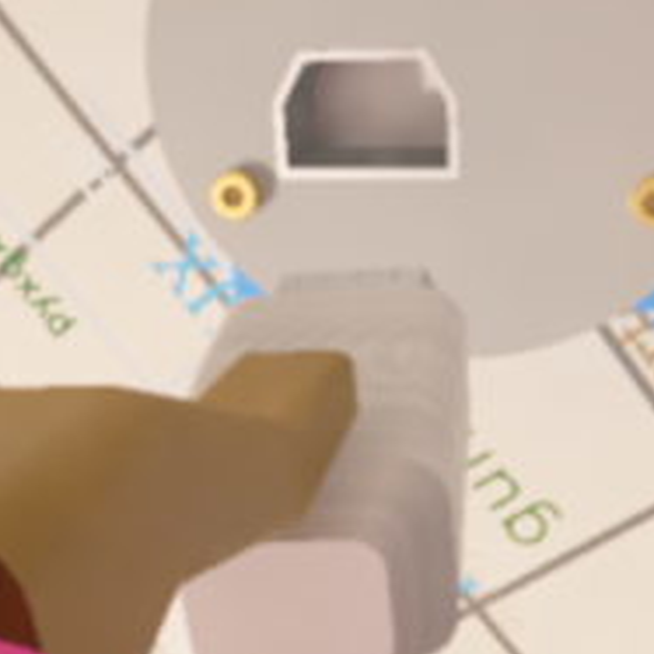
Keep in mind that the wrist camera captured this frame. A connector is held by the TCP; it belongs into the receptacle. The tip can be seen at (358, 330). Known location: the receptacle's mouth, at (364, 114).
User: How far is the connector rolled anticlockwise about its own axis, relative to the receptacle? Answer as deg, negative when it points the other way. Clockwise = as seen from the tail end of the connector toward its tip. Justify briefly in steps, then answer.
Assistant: Across its tip, its midline runs from (260, 335) to (457, 326)
Matched to the receptacle, that would run from (260, 335) to (457, 326)
So it's rolled about 0°
=> 0
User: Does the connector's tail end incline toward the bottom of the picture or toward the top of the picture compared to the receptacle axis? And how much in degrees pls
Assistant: Down, 1°
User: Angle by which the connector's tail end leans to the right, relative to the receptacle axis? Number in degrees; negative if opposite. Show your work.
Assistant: Tip at (358, 330)
50 mm back along its center line: (292, 585)
If it were straight, that would be at (173, 578)
The difference has a component of 113.1 px to the right
At about 11.99 px/mm, that's 113.1 / 11.99 = 9.4 mm
Its tail end leans asin(9.4 / 50) = 11° that way, so its tip points to the left
=> +11
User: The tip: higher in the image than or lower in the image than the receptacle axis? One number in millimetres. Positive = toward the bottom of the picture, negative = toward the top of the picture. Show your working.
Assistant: Tip at (358, 330), receptacle at (364, 114)
Gap along the axis ≈ 34.2 mm
Pushed straight in, it lands at (436, 232)
Its miss has a component of 119.8 px toward the bottom of the picture
Scale that way ≈ 7.45 px/mm
Offset = 119.8 / 7.45 = 16.1 mm
=> +16.1
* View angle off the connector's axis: 23°
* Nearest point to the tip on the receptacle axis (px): (267, 189)
